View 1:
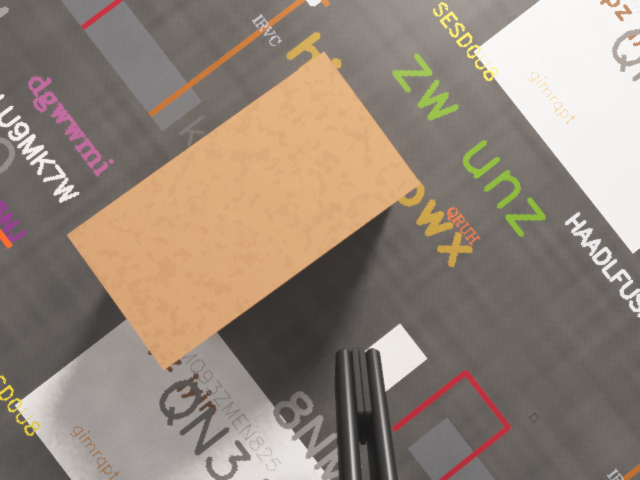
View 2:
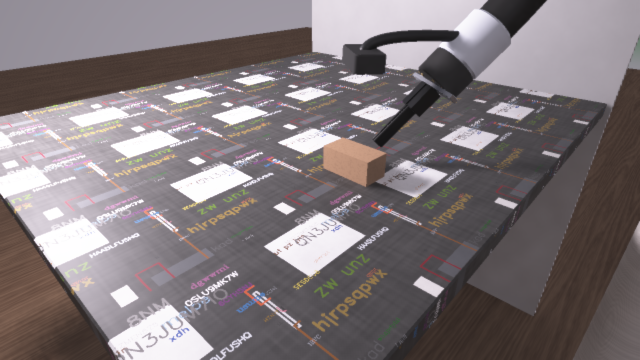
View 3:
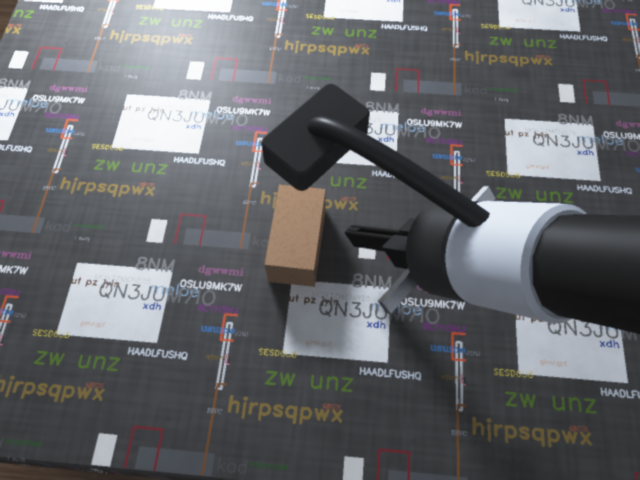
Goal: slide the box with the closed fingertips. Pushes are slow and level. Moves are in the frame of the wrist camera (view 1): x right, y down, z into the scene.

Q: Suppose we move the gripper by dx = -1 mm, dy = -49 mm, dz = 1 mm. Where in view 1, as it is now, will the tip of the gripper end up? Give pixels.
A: [350, 176]

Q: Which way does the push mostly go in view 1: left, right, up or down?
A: up

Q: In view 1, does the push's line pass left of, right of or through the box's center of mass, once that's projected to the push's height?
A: Right of it

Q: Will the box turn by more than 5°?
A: Yes.

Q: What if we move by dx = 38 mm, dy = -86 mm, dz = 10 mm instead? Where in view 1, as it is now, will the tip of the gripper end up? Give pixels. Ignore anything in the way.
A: [490, 47]
